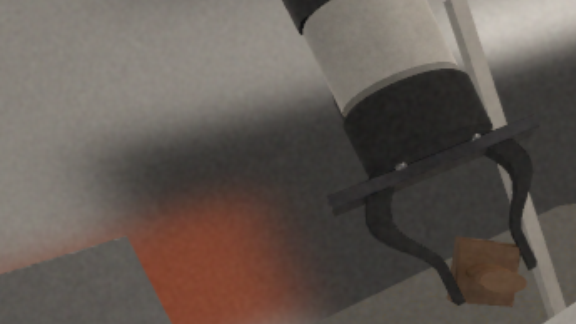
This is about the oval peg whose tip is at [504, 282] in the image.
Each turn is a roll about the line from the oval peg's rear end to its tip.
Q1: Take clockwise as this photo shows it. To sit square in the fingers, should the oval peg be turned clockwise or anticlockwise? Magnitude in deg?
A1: 32 degrees anticlockwise
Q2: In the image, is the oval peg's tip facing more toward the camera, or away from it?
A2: Toward
